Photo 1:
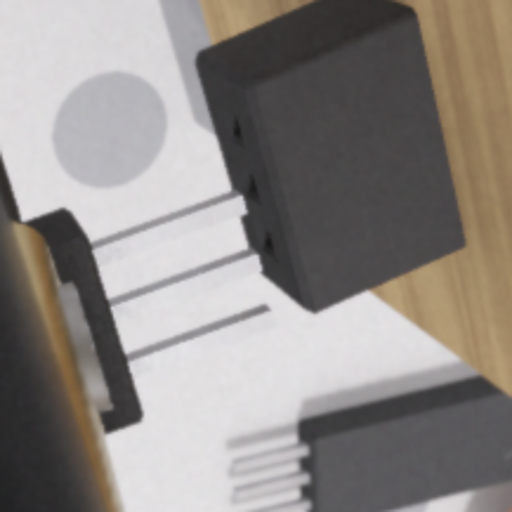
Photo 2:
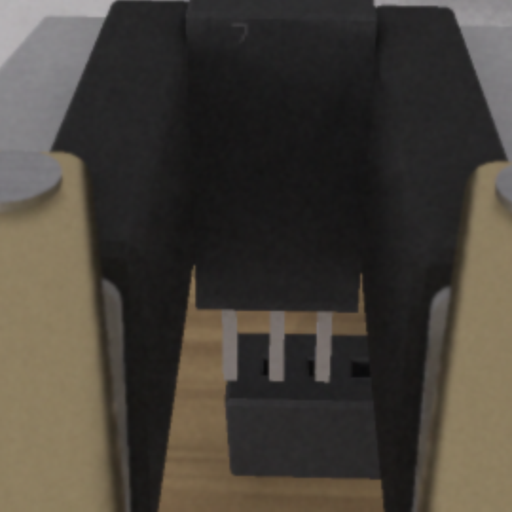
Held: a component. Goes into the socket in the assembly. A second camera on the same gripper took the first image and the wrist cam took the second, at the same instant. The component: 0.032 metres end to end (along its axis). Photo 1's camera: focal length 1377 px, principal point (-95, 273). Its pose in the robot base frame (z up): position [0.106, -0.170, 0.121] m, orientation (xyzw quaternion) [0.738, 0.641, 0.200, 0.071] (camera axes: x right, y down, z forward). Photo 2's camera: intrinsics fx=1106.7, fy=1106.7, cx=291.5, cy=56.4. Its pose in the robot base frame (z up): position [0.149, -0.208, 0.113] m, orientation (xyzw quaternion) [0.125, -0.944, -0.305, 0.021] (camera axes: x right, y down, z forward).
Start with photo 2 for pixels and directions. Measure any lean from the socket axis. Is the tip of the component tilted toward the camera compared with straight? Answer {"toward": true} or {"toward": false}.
{"toward": true}
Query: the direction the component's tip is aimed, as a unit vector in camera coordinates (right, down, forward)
[-0.02, 0.86, 0.50]
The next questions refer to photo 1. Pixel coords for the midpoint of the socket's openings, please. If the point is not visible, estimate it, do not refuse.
(249, 185)
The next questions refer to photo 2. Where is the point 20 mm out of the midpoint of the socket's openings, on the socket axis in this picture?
(317, 175)
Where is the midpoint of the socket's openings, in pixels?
(317, 366)
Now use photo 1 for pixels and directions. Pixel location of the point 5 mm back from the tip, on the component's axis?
(168, 291)
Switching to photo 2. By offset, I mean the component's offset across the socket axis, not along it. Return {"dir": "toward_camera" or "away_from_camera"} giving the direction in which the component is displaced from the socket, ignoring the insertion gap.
{"dir": "toward_camera"}
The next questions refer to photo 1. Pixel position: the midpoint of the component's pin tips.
(256, 259)
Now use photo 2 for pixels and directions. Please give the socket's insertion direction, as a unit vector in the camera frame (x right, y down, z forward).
[0.01, 0.81, 0.58]
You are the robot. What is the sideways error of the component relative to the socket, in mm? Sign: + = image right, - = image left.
-3.2 mm
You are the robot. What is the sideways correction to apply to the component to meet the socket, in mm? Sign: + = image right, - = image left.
+3.2 mm
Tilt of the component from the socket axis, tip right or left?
Left
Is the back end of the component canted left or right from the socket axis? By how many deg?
1.8 degrees right
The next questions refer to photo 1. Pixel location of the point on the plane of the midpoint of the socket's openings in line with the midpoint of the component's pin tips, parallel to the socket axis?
(280, 248)
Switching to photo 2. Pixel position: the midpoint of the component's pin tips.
(276, 375)
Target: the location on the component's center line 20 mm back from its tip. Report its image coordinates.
(279, 162)
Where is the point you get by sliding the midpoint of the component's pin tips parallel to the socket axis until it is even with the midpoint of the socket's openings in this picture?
(276, 387)
